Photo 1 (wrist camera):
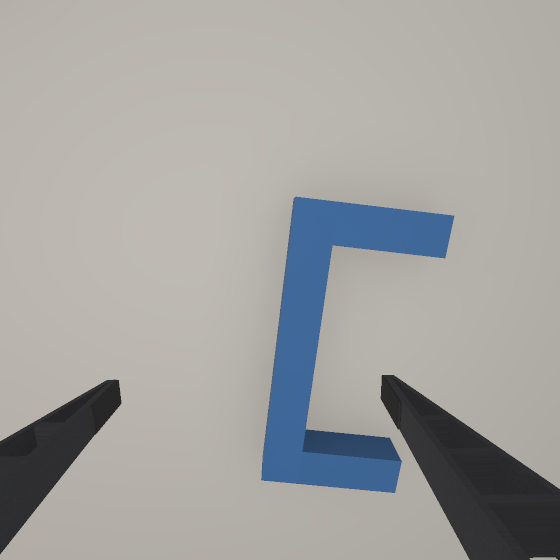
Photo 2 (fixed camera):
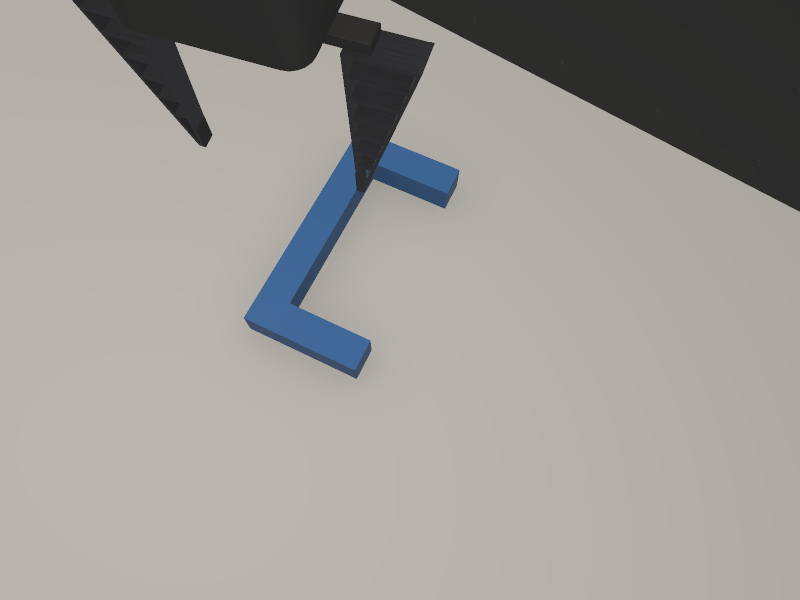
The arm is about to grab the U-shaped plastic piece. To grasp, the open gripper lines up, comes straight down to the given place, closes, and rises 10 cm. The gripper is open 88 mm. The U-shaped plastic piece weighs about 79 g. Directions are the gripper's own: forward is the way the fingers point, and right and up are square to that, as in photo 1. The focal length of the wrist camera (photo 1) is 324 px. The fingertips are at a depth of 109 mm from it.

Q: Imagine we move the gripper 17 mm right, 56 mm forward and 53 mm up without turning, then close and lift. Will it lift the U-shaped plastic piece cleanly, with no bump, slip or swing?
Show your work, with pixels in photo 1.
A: Open fingertips: (199, 225) and (384, 222)
Their height above the table: 8 mm
Way in: a finger hits the U-shaped plastic piece at (393, 213).
Answer: No
